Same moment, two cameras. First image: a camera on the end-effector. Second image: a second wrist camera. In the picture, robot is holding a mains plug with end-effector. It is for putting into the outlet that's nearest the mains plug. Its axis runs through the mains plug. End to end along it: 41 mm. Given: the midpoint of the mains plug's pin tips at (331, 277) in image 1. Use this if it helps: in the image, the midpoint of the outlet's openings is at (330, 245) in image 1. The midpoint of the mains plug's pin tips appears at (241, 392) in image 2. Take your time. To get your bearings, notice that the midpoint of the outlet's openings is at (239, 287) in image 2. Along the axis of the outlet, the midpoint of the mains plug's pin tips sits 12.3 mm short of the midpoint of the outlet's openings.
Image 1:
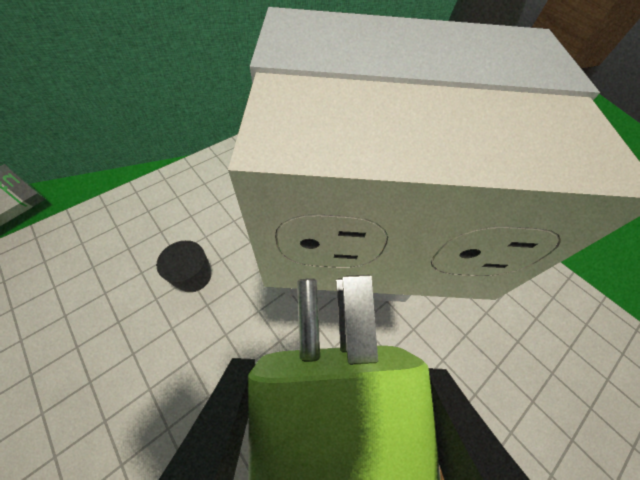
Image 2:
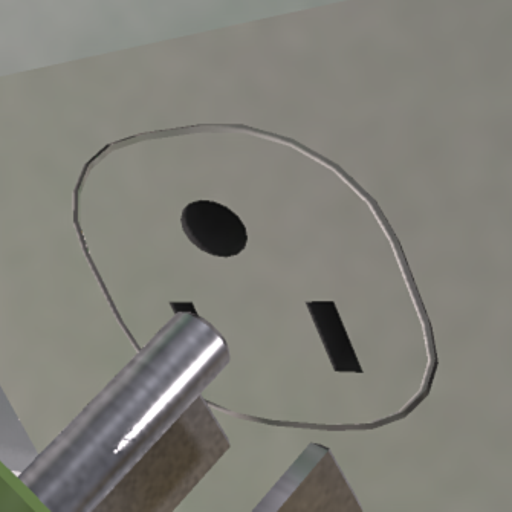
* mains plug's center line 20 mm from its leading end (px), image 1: (335, 365)
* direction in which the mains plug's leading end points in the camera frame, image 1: [-0.05, -0.98, 0.18]
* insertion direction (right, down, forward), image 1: [0.04, -0.85, 0.52]
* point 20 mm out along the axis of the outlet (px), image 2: (131, 462)
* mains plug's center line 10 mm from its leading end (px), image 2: (149, 494)
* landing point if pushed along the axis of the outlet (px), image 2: (300, 285)
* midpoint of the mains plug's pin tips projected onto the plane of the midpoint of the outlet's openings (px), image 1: (332, 235)

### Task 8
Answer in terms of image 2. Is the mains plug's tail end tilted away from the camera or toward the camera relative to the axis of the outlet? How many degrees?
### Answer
18 degrees away

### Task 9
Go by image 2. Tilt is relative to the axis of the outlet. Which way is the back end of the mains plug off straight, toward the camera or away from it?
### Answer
Away from the camera, by 18°.

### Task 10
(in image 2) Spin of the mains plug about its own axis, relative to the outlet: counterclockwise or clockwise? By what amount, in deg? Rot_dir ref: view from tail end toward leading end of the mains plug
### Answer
0 degrees

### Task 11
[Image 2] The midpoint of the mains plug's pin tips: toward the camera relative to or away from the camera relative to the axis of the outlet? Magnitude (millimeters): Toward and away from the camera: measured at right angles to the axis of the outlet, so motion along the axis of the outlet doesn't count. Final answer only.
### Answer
3.6 mm toward

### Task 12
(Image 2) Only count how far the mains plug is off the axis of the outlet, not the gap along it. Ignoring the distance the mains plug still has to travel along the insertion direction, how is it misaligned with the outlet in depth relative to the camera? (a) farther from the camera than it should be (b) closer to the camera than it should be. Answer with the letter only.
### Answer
b

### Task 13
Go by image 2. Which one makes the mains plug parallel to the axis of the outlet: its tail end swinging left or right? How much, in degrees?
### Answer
11 degrees right
